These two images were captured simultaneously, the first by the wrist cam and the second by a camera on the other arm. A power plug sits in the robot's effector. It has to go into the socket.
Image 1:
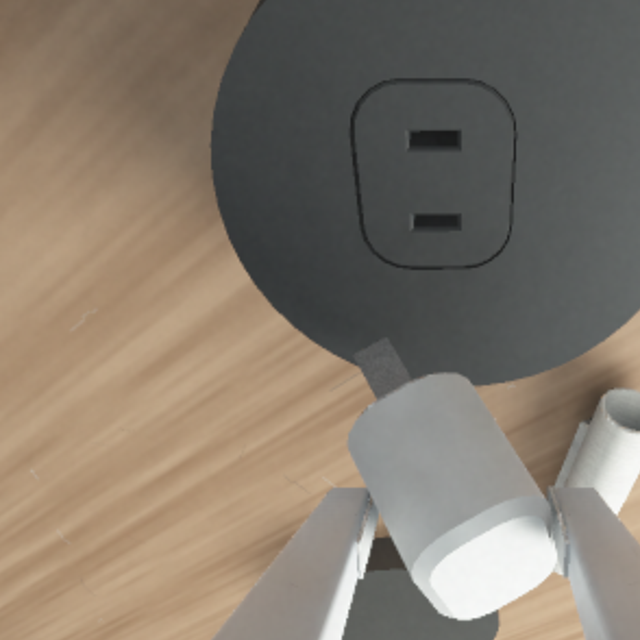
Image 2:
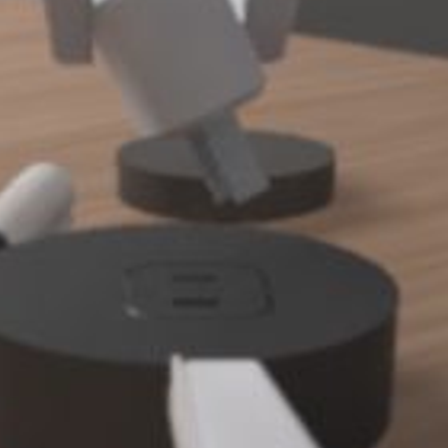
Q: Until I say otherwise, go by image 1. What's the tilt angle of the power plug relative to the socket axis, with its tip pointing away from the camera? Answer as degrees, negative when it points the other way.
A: -5
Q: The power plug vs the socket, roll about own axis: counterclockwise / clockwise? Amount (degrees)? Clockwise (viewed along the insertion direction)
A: Counterclockwise, 15°
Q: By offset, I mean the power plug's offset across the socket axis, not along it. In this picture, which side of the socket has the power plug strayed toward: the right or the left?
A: It has strayed toward the left.
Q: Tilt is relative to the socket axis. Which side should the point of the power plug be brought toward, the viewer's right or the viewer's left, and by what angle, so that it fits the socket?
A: The viewer's right, 27°
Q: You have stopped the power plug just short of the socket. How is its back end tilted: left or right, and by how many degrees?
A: Right, 27°
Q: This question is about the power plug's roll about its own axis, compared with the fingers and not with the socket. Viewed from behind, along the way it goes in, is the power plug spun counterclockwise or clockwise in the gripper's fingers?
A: counterclockwise
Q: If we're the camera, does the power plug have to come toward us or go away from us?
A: toward us
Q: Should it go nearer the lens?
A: Yes
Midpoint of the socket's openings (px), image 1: (434, 183)
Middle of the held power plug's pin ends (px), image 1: (382, 369)
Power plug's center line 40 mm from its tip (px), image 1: (489, 558)
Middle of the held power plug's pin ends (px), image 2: (243, 196)
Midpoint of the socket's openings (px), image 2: (196, 289)
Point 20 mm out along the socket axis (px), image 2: (198, 170)
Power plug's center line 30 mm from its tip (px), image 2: (171, 45)
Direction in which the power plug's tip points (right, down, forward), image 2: [0.45, 0.88, 0.17]
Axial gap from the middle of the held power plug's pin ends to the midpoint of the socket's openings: 7.9 mm
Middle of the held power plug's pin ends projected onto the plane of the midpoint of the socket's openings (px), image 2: (242, 238)
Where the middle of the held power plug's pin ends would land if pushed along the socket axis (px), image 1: (385, 340)
